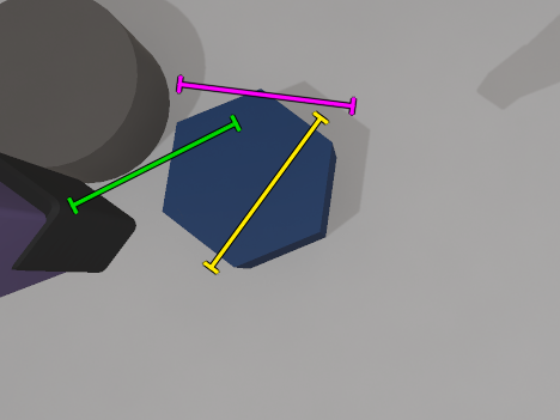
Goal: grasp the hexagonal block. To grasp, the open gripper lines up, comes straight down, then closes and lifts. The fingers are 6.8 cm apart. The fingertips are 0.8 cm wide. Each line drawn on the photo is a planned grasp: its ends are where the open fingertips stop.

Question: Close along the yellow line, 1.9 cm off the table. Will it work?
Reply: Yes
